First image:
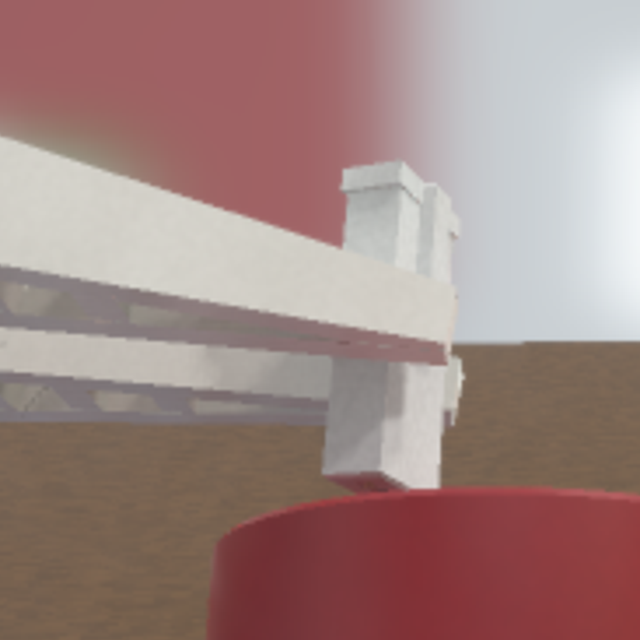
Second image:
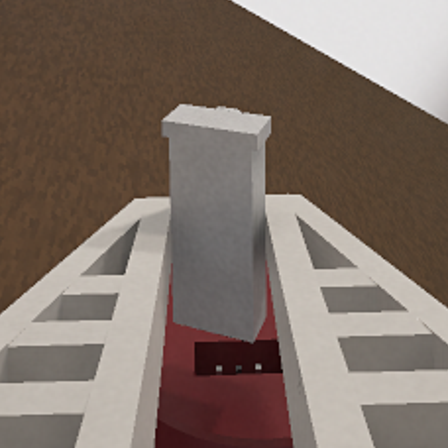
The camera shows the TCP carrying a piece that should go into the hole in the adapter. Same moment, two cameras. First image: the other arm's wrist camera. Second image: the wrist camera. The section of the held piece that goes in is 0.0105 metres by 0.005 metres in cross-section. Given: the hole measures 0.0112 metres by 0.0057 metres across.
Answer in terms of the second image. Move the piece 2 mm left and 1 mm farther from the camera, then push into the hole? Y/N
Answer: No. That move goes the wrong way. Tilt the piece's back end 2 deg closer to the camera, pivoting on its tip. Twist it 22 deg counterclockwise, as seen from its back end. Shift the piece 2 mm right and 1 mm farther from the camera. Then guide it straight in.
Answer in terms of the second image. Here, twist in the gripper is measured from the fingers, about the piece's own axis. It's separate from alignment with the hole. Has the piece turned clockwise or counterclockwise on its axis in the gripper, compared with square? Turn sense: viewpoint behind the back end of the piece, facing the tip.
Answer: clockwise
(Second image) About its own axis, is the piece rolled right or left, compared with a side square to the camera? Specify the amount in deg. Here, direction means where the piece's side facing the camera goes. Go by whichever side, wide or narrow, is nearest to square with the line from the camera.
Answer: left, 22 deg
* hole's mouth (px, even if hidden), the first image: (392, 563)
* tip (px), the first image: (381, 492)
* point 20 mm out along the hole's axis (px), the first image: (400, 318)
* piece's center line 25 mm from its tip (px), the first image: (402, 208)
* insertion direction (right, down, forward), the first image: [0.00, 0.92, -0.40]
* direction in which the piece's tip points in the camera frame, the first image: [-0.04, 0.92, -0.39]
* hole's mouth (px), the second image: (238, 357)
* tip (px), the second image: (219, 321)
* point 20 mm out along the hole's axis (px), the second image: (233, 211)
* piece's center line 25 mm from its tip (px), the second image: (217, 128)
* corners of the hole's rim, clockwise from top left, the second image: (194, 342), (280, 339), (284, 372), (193, 376)
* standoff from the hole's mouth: 6 mm
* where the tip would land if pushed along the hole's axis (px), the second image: (221, 365)
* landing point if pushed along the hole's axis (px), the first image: (378, 569)
